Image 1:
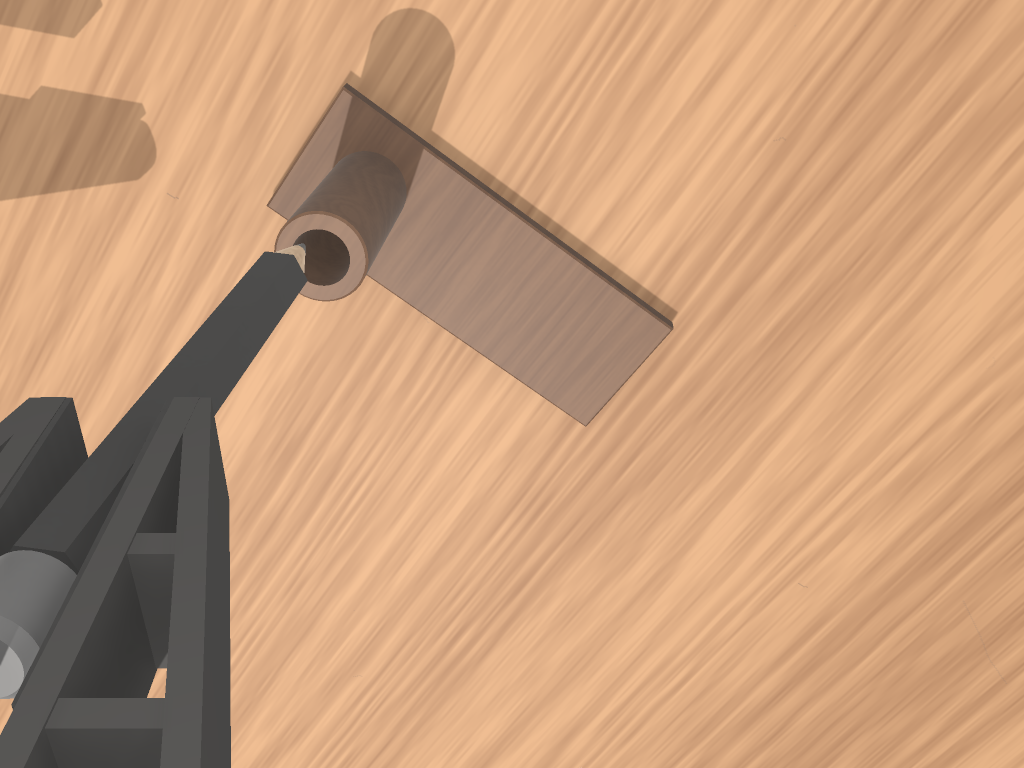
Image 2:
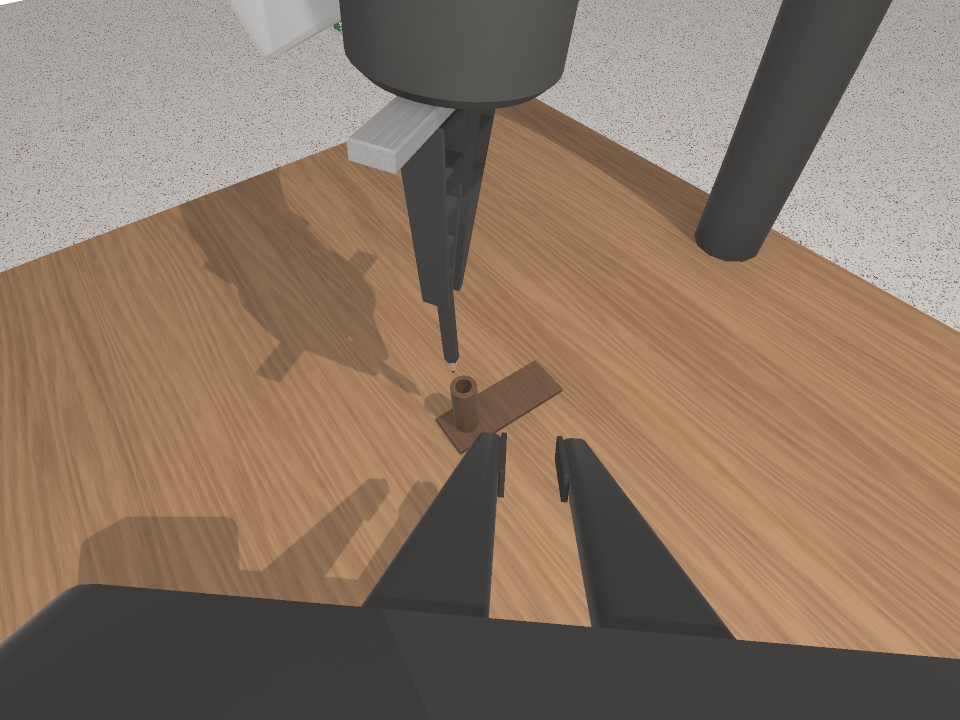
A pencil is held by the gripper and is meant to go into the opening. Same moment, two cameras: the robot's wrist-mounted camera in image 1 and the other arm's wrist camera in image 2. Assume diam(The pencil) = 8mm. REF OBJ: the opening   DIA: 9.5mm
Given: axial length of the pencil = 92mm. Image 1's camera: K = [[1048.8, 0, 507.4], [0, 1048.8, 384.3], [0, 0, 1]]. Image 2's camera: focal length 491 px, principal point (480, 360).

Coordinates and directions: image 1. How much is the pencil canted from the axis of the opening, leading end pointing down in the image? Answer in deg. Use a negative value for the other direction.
0
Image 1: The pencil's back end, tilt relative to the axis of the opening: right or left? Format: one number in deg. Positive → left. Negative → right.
0
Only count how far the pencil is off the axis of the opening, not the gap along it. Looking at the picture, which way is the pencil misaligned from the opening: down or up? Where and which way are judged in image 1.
Up
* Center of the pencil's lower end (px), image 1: (302, 245)
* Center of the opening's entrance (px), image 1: (320, 257)
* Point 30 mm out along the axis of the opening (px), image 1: (269, 331)
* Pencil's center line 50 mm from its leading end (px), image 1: (187, 396)
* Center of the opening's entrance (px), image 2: (463, 386)
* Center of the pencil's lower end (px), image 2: (453, 372)
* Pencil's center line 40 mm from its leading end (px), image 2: (447, 324)
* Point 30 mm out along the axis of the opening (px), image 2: (460, 353)
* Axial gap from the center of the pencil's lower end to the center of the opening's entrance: 10 mm
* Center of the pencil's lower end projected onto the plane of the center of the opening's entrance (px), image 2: (454, 383)
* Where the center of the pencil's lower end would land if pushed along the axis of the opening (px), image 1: (318, 224)
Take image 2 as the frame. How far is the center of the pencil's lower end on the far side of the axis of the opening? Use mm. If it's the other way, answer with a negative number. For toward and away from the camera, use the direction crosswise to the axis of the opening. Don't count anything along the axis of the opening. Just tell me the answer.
3
